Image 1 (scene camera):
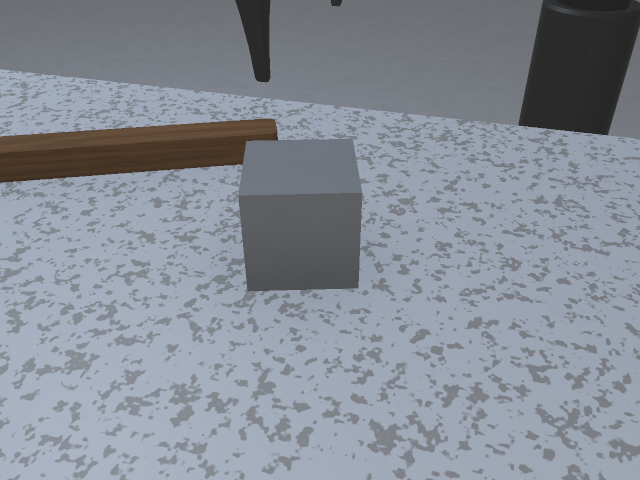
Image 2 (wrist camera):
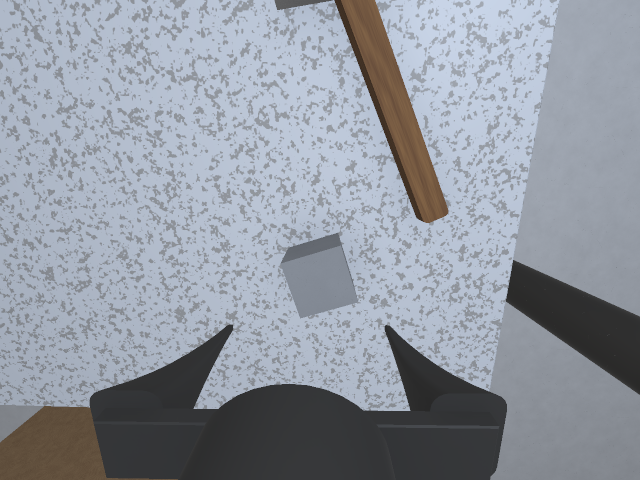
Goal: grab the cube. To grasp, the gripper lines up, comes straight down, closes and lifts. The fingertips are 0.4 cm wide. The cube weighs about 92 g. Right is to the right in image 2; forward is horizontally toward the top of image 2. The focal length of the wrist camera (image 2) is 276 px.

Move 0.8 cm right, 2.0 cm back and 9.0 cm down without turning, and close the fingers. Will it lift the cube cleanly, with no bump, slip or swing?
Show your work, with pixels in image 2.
Open fingertips: (275, 294) and (371, 294)
Their height above the table: 1.0 cm
Way in: clear.
The fingers overlap it by 3.6 cm from their tips.
They meet a corner or a slope.
That's too steep for friction to hold.
Answer: No
